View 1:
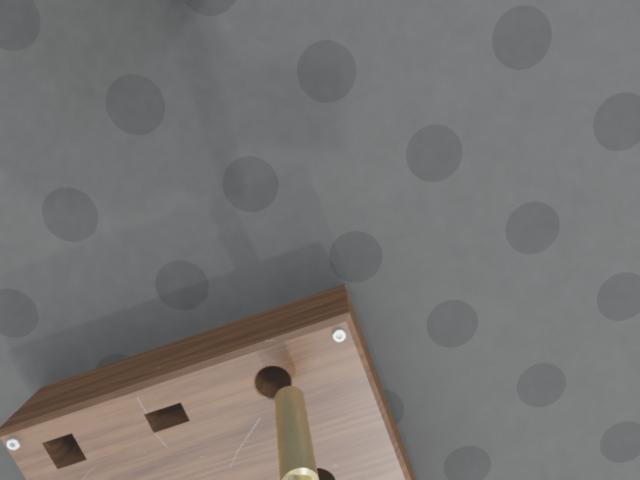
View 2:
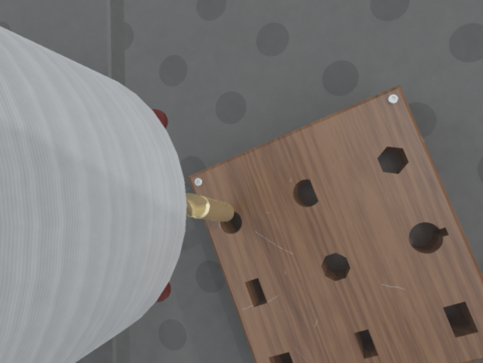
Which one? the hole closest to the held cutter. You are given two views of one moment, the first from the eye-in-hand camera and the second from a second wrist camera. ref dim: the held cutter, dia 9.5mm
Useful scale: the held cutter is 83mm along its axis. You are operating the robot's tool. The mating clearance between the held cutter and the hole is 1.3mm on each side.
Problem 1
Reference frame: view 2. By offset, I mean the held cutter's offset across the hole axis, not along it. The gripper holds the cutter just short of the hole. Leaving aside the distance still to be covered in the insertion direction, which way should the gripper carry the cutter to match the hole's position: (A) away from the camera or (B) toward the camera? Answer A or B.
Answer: A
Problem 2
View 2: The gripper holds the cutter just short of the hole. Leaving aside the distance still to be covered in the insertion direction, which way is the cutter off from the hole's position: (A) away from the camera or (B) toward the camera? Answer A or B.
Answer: B
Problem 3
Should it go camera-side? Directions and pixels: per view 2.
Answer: No.
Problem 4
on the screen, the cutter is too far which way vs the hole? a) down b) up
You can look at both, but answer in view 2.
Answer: b
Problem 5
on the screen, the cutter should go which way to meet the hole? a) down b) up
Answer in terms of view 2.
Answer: a
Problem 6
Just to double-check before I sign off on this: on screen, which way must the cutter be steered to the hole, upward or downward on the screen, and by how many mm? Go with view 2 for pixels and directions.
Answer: Downward, 6 mm
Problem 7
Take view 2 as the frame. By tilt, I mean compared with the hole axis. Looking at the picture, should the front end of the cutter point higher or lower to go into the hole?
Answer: higher
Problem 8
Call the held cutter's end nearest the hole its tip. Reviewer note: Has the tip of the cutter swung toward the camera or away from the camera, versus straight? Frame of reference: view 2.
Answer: The tip has swung 3° away from the camera.
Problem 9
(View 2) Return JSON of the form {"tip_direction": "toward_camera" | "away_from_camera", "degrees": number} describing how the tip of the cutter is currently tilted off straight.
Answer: {"tip_direction": "away_from_camera", "degrees": 3}
